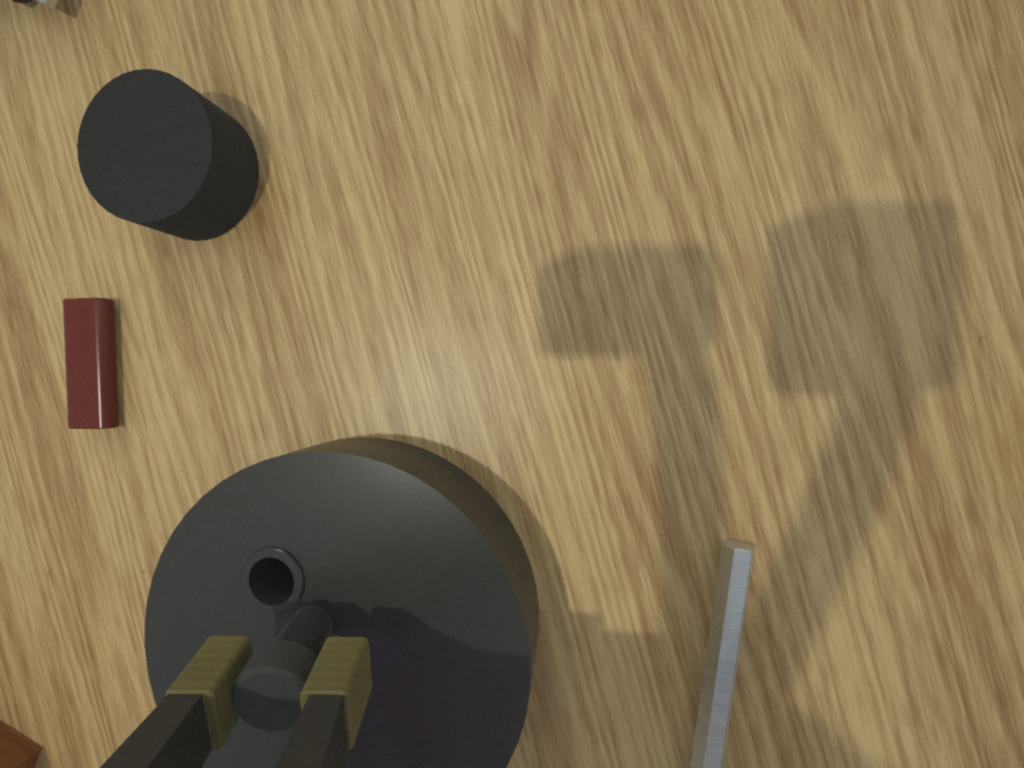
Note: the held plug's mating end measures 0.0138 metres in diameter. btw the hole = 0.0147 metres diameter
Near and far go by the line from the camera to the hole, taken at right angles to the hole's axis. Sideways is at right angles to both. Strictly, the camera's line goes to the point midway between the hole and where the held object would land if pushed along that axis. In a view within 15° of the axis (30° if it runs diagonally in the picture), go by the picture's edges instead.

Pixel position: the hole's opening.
(271, 581)
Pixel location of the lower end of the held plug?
(313, 621)
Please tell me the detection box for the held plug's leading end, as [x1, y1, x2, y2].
[293, 605, 332, 637]
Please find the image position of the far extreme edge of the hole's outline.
(254, 595)
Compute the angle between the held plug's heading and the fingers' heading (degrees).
0
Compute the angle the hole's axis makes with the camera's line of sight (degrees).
40
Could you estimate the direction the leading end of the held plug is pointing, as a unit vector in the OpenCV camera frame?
[-0.01, -0.25, 0.97]
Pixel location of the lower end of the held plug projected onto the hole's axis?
(267, 583)
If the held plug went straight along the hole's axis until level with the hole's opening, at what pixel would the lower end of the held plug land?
(316, 618)
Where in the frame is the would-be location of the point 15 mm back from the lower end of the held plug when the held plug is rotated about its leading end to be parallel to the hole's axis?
(282, 651)
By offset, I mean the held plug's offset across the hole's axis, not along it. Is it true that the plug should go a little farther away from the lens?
Yes
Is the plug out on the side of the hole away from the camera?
No
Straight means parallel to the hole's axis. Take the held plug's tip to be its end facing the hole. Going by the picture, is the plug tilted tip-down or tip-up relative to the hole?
tip-up
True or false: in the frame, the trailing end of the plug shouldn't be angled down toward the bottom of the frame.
True
